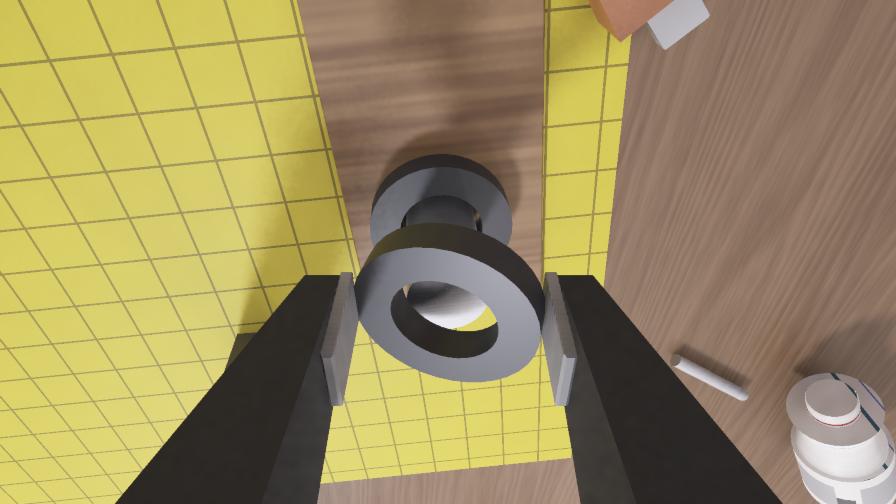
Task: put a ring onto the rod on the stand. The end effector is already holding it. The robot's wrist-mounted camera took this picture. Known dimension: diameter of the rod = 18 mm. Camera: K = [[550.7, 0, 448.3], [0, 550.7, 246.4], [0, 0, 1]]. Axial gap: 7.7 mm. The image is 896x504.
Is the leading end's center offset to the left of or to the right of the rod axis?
Right
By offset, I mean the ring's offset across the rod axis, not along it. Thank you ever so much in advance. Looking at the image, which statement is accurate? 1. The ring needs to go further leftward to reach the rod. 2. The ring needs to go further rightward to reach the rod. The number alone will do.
1
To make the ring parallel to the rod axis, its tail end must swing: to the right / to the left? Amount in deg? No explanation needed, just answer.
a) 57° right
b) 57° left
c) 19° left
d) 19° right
d
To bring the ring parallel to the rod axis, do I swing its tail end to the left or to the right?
Right
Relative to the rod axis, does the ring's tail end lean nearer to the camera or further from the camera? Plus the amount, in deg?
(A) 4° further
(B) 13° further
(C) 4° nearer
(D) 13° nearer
A
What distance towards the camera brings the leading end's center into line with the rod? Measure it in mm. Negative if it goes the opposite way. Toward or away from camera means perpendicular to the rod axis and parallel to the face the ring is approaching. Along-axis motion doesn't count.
-7.7
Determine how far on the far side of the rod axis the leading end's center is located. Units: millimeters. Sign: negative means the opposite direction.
-7.7
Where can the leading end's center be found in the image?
(453, 294)
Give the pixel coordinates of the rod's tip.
(447, 299)
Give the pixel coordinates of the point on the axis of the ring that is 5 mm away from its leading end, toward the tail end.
(446, 313)
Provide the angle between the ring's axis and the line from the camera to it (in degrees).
48
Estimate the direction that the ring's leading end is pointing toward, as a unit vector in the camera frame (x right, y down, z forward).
[0.26, -0.64, 0.72]
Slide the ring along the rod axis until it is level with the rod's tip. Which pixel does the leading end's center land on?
(450, 270)
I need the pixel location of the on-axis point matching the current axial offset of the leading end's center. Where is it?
(450, 323)
